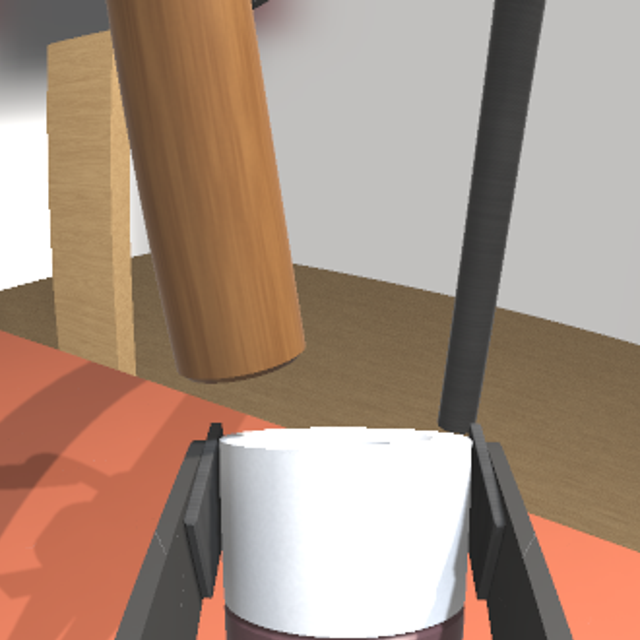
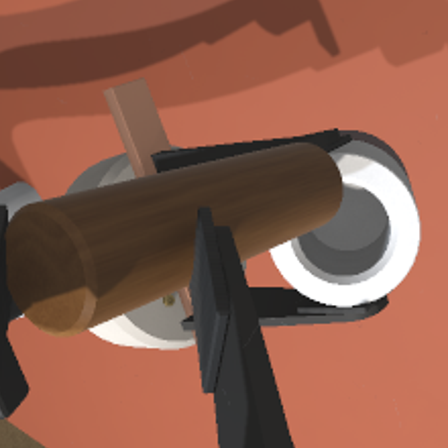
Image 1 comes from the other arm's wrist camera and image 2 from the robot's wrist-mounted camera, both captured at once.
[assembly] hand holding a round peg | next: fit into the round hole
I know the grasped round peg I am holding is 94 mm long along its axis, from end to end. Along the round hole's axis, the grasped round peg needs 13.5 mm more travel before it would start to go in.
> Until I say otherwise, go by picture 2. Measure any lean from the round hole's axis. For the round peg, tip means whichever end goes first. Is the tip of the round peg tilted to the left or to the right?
The tip is tilted to the right.
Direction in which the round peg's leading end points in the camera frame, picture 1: [0.14, 0.88, 0.46]
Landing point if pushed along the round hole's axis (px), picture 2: [310, 176]
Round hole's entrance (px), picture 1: [345, 436]
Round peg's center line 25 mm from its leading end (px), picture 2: [258, 200]
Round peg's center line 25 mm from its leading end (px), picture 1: [215, 222]
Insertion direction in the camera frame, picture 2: [0.41, -0.30, 0.86]
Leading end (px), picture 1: [242, 361]

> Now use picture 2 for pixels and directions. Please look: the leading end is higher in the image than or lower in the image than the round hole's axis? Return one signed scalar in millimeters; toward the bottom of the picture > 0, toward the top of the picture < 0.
-15

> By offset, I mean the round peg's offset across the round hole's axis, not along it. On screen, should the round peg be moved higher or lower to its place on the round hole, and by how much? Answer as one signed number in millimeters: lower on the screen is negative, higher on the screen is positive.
-15 mm
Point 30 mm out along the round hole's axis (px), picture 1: [346, 272]
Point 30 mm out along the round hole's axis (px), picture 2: [338, 263]
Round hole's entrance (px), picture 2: [343, 232]
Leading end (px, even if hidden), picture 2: [306, 185]
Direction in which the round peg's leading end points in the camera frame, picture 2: [0.72, -0.24, 0.65]
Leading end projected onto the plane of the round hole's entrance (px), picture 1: [242, 437]
